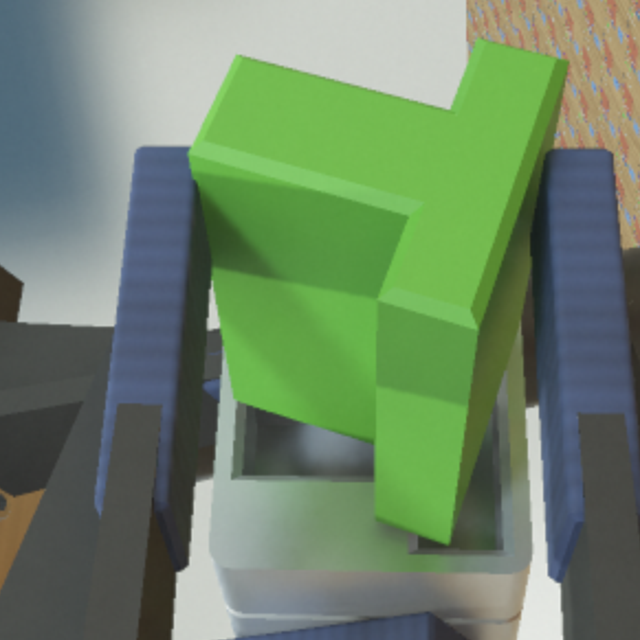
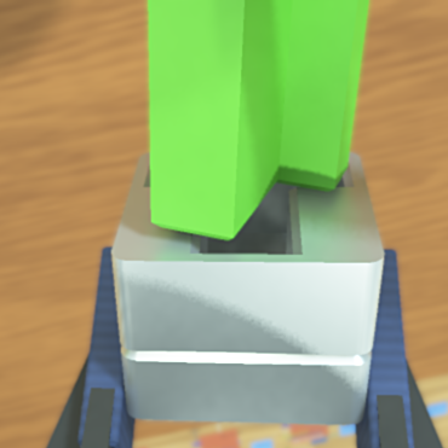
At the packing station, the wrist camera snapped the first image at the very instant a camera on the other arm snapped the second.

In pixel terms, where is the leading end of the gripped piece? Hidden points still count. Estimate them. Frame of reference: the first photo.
[366, 397]
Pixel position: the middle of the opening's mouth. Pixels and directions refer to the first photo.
[370, 423]
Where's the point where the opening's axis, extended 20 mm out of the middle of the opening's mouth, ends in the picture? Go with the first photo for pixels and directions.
[365, 320]
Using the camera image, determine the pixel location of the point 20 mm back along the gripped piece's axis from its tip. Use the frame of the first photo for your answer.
[366, 300]
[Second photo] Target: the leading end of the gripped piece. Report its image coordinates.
[227, 194]
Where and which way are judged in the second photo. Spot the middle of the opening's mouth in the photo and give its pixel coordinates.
[247, 199]
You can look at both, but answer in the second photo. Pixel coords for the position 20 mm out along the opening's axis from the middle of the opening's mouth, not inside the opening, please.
[249, 34]
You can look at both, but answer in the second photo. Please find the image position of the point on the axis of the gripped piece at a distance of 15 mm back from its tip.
[233, 72]
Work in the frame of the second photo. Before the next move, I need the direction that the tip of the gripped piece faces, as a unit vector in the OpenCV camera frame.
[0.00, 0.83, 0.56]
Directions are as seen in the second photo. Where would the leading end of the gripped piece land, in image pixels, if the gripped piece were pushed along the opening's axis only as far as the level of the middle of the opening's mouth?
[227, 201]
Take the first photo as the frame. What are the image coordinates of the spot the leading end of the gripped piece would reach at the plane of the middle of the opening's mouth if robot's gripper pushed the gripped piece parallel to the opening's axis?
[366, 401]
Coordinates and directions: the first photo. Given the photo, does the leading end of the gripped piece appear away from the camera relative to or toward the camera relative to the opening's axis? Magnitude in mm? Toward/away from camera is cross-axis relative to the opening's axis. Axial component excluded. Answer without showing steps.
Away, 2 mm
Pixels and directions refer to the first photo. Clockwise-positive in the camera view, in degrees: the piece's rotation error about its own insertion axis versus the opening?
18°
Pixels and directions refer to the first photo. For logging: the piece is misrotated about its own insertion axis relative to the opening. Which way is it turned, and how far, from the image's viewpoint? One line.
clockwise 18 degrees
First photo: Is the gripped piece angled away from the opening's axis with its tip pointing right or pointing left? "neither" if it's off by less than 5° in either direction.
neither
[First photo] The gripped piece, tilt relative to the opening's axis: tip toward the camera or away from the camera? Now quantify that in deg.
Away, 2°
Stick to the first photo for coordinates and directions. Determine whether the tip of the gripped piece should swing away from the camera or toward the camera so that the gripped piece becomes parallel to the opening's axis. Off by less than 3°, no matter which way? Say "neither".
neither
